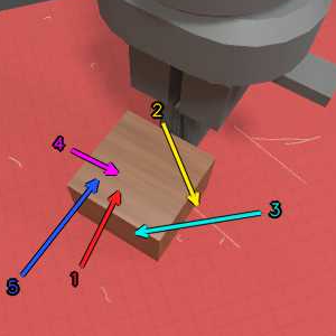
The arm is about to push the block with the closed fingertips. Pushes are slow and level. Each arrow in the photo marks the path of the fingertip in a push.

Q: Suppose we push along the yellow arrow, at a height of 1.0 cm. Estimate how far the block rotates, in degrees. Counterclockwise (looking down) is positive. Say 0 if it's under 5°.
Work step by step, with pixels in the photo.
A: The push goes from (163, 124) to (196, 203).
In the photo, it goes mostly down.
The center of mass is at (142, 186). Projected to the push's height, it's at (143, 191).
The push's line passes right of the center of mass.
Pushing down, right of the center of mass, turns it clockwise.
Answer: -27
